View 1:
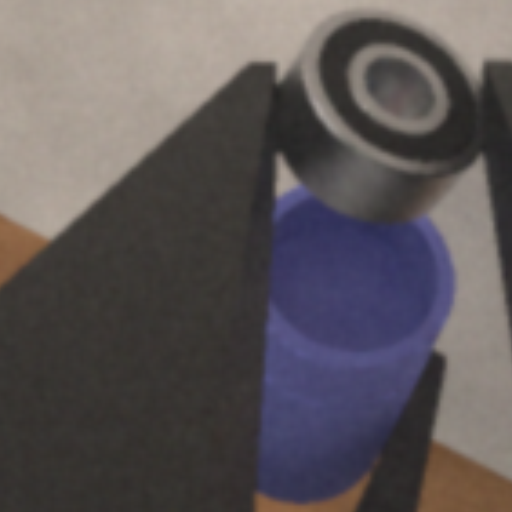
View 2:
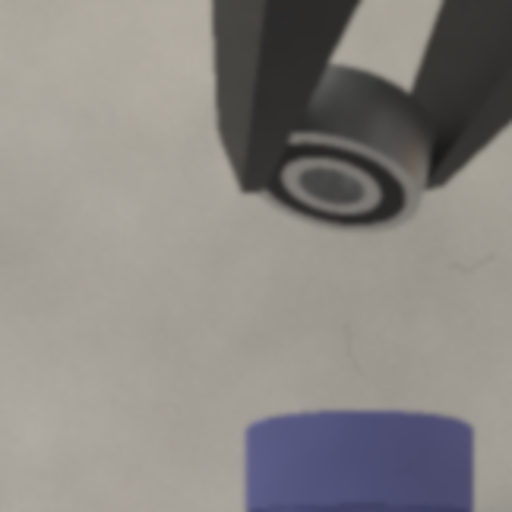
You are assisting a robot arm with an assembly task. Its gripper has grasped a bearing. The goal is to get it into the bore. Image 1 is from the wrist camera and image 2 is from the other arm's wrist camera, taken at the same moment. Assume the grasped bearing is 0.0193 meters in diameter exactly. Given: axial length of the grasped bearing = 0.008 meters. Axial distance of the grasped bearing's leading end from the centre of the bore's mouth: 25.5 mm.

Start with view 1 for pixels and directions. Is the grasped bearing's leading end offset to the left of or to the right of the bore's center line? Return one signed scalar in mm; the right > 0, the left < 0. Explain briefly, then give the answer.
Leading end at (362, 137), bore at (351, 267)
Gap along the axis ≈ 25.5 mm
Pushed straight in, it lands at (321, 266)
Its miss has a component of 28.4 px to the left
Scale that way ≈ 8.94 px/mm
Offset = 28.4 / 8.94 = 3.2 mm
=> -3.2
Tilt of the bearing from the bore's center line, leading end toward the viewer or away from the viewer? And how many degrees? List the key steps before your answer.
Leading end at (362, 137)
10 mm back along its center line: (408, 75)
If it were straight, that would be at (382, 74)
The difference has a component of 9.3 px away from the viewer
At about 8.48 px/mm, that's 9.3 / 8.48 = 1.1 mm
Its rear end leans asin(1.1 / 10) = 6° that way, so its leading end points toward the viewer
=> 6° toward
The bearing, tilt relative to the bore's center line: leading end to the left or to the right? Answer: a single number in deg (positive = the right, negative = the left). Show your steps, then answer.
Leading end at (362, 137)
10 mm back along its center line: (408, 75)
If it were straight, that would be at (382, 74)
The difference has a component of 24.8 px to the right
At about 10.98 px/mm, that's 24.8 / 10.98 = 2.3 mm
Its rear end leans asin(2.3 / 10) = 13° that way, so its leading end points to the left
=> -13
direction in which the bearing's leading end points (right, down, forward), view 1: [-0.42, 0.62, 0.66]
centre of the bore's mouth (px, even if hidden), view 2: (359, 428)
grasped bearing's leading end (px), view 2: (331, 186)
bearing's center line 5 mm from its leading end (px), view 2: (340, 144)
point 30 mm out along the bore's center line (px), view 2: (358, 151)
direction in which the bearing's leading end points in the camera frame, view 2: [-0.21, 0.96, -0.20]
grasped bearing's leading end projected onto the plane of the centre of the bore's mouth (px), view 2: (331, 425)
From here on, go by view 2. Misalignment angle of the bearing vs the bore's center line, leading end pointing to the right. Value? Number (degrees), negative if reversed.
-12
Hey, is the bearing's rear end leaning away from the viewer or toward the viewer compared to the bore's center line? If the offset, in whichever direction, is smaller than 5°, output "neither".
away
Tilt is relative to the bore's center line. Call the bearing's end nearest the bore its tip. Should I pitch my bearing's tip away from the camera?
Yes.
